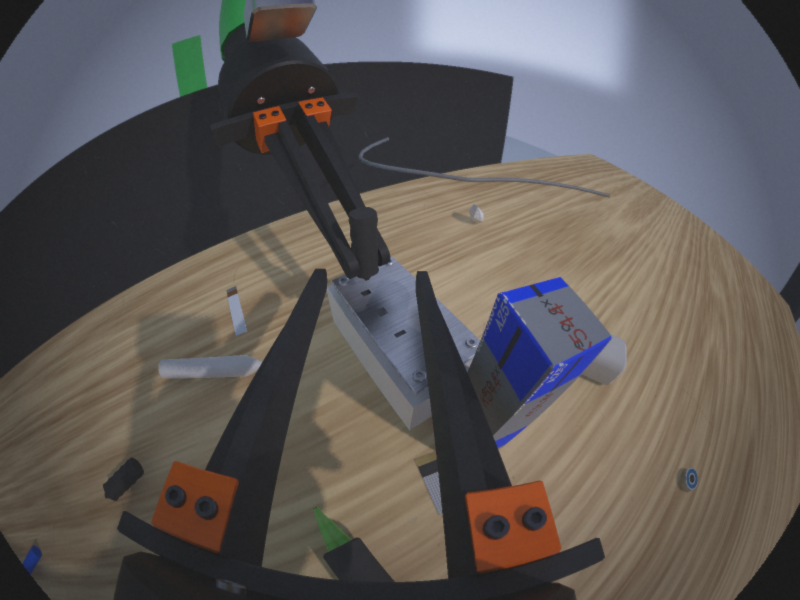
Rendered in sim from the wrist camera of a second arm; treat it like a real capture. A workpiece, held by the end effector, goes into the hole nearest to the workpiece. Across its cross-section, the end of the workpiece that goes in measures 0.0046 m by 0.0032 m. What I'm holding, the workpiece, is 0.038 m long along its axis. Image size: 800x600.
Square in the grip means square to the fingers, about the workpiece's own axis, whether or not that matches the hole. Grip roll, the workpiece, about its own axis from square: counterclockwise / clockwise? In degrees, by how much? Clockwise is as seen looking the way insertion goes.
Can't tell exactly from this view: somewhere between 6° clockwise and 33° counterclockwise. I'd look again from closer, or from another side.

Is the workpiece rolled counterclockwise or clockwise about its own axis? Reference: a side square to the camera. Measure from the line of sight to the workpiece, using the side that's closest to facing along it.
counterclockwise

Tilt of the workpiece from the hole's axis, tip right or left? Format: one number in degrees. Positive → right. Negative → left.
-1

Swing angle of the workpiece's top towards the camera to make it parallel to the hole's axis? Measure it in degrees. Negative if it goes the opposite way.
0

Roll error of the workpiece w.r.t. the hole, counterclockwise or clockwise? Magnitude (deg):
Unclear from this view: somewhere between 22° clockwise and 17° counterclockwise. I'd look again from closer, or from another side.
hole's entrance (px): (366,292)
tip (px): (366,279)
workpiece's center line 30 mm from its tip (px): (363,229)
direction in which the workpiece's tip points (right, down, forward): [-0.01, 0.70, 0.71]
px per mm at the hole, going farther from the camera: 1.3
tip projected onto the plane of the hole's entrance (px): (367,290)
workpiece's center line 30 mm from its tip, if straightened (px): (362,229)
